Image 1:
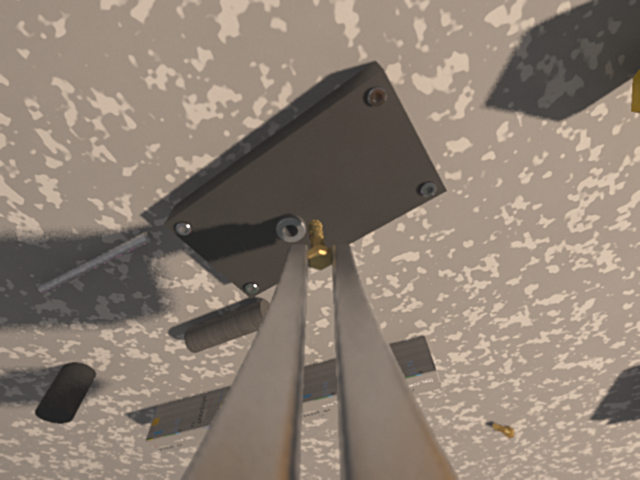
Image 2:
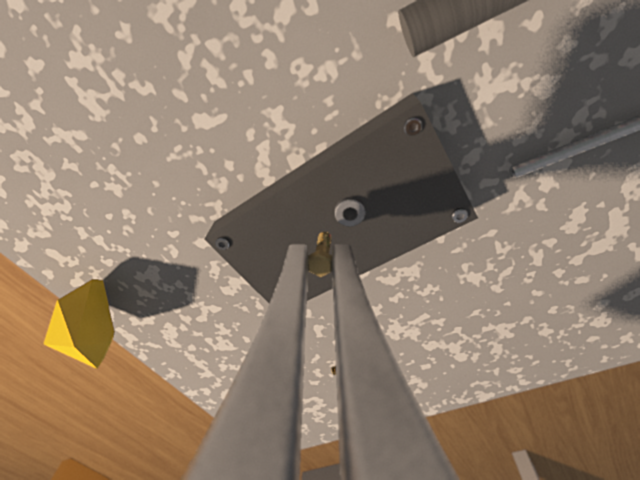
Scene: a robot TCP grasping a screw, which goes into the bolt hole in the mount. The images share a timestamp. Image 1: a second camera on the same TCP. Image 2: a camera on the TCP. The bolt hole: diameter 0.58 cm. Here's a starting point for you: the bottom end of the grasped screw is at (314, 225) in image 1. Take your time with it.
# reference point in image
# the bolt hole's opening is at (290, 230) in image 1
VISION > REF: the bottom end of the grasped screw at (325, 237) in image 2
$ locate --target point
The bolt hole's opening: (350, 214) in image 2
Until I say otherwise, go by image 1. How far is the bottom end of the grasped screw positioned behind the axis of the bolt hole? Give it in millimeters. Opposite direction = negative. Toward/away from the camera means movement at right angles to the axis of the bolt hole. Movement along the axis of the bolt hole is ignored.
-7
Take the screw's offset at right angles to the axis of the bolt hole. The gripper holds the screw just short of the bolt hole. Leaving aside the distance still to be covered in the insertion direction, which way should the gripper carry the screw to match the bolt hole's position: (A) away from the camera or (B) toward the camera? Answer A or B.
A
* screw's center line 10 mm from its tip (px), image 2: (322, 251)
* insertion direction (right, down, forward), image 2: [0.04, -0.55, 0.84]
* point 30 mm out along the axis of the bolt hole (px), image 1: (288, 285)
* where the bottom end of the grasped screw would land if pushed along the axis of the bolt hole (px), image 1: (314, 216)
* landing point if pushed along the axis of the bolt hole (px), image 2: (325, 228)
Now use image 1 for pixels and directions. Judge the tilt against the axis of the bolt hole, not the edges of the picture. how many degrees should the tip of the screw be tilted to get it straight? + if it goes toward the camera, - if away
-3°
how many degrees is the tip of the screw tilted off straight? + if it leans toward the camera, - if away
+3°
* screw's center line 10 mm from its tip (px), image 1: (317, 242)
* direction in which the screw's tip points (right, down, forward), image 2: [0.11, -0.50, 0.86]
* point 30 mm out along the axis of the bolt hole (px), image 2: (353, 262)
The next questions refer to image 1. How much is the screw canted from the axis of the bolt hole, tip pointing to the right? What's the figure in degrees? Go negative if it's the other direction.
-4
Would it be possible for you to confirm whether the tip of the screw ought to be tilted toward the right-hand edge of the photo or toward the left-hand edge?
It ought to be tilted toward the right-hand edge.
